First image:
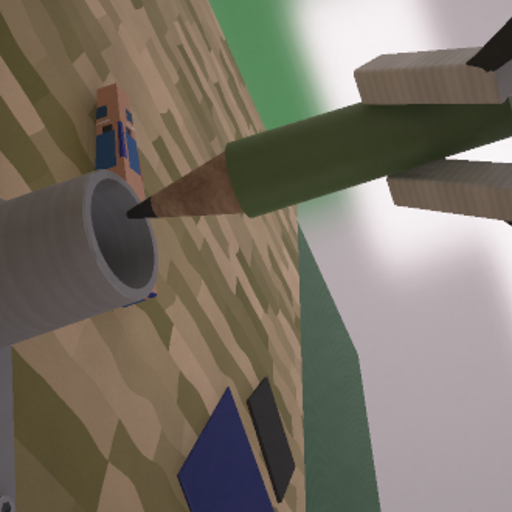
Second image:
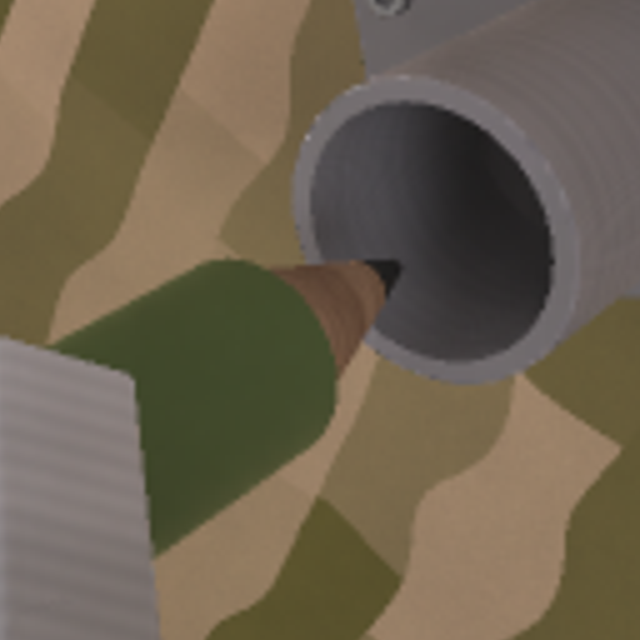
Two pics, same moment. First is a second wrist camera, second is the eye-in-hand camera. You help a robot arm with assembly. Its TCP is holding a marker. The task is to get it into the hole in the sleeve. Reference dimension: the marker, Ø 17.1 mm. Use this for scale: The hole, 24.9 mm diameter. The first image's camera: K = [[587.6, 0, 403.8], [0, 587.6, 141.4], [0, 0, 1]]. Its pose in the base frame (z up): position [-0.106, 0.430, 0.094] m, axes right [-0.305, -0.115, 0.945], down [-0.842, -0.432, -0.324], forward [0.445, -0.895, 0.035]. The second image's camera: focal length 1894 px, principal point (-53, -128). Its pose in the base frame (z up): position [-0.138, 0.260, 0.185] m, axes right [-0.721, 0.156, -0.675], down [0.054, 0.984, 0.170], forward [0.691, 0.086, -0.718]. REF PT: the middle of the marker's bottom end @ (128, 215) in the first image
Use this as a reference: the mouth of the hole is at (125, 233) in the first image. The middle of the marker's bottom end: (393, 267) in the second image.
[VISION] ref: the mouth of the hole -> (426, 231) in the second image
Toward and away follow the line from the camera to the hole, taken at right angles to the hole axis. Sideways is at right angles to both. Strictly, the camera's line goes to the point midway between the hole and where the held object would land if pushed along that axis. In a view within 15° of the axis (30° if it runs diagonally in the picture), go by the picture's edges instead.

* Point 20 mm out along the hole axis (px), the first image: (213, 202)
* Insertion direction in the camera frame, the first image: [-0.95, 0.32, -0.04]
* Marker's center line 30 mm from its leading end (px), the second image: (213, 379)
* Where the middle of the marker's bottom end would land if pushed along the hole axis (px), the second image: (407, 258)
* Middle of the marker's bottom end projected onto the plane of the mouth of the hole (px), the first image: (116, 218)

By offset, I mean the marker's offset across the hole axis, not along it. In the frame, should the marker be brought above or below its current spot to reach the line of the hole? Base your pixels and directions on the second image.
Above

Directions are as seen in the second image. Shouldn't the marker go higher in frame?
Yes

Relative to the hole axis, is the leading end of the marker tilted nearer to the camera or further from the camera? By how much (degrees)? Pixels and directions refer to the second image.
Further, 2 degrees

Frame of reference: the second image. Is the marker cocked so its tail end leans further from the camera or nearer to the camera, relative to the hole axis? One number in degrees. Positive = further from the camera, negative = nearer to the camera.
-2

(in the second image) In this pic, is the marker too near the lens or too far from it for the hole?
Too far

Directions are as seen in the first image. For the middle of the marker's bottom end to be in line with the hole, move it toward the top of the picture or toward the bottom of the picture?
Down
